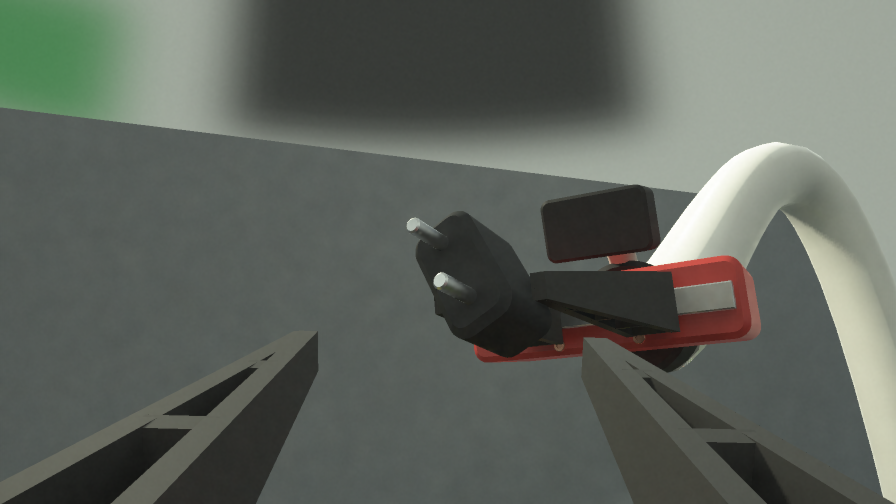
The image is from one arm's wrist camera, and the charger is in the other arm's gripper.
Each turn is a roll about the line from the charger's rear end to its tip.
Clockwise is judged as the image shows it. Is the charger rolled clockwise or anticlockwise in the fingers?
anticlockwise
